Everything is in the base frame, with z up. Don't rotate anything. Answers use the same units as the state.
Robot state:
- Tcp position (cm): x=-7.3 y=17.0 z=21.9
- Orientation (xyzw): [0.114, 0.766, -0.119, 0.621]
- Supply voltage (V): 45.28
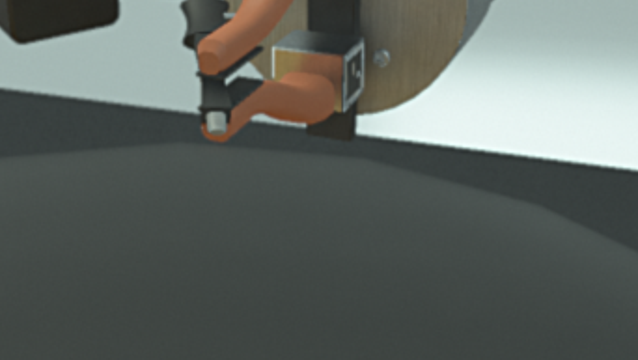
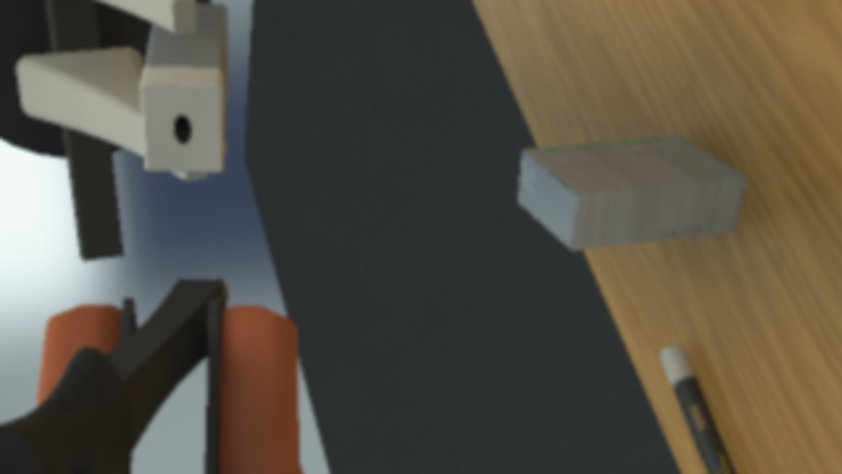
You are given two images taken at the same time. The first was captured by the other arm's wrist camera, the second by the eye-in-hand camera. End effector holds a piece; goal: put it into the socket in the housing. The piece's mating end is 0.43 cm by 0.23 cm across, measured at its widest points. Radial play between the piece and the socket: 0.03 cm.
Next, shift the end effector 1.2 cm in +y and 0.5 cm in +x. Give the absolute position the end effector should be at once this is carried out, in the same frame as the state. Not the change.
x=-6.8 y=18.2 z=21.9
